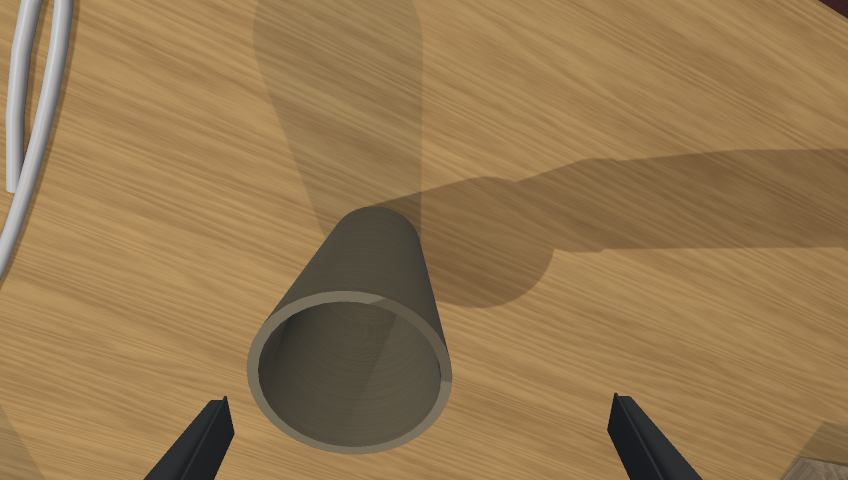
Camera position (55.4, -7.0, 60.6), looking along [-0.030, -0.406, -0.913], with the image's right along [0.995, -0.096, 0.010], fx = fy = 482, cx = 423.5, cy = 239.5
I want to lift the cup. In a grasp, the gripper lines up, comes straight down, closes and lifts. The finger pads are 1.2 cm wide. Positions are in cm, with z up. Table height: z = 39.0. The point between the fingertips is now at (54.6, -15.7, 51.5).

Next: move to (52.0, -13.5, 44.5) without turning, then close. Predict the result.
A finger catches its edge, and pushes it aside.

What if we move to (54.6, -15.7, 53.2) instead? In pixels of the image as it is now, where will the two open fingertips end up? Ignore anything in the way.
(201, 476) and (640, 472)

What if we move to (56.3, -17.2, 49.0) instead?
(330, 387) and (636, 384)

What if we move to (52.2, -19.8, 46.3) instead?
(245, 400) and (490, 398)

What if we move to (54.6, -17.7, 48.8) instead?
(278, 401) and (575, 398)

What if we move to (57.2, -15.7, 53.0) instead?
(326, 457) and (758, 453)

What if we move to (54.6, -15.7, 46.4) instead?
(284, 304) and (556, 302)

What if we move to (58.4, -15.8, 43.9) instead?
(400, 265) and (639, 263)

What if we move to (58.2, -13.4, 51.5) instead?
(366, 326) and (780, 322)
